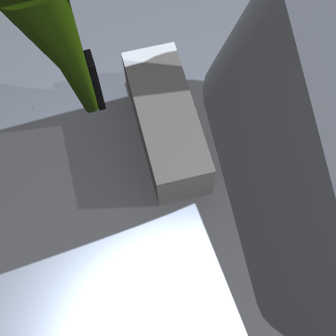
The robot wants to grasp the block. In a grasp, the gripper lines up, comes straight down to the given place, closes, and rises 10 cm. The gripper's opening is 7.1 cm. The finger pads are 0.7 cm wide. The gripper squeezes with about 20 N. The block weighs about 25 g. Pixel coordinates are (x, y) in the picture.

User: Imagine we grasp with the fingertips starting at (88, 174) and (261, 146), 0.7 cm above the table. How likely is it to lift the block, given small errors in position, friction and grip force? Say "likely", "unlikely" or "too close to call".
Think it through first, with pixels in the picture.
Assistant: Way in: clear.
The fingers overlap it by 1.2 cm from their tips.
Width at the pads: 2.2 cm
Once gripped, the pads press on it head-on.
Weight: about 25 g
Center of mass: (166, 122), 1.7 cm horizontally from the middle of where it's gripped
The pads can hold that.
Answer: likely
